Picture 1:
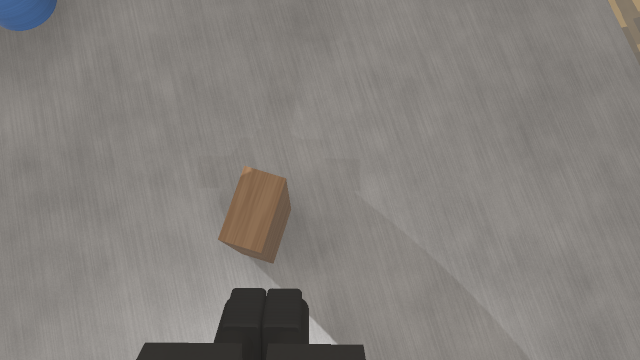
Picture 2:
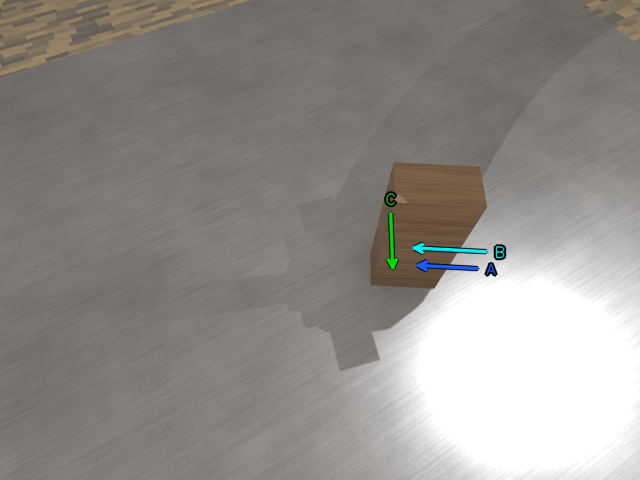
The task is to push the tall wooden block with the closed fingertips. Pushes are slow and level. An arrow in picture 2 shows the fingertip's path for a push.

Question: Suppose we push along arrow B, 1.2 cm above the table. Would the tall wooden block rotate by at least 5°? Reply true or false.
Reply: true
